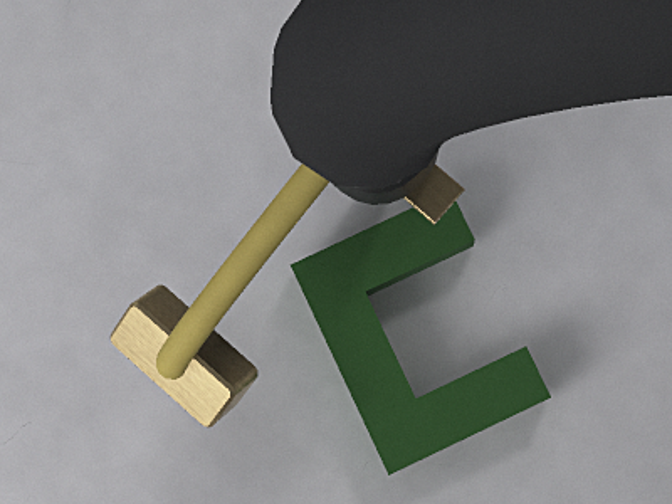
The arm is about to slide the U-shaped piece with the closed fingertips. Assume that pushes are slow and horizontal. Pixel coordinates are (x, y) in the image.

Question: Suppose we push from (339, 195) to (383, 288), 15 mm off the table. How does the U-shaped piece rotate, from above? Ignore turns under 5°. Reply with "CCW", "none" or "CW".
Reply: none
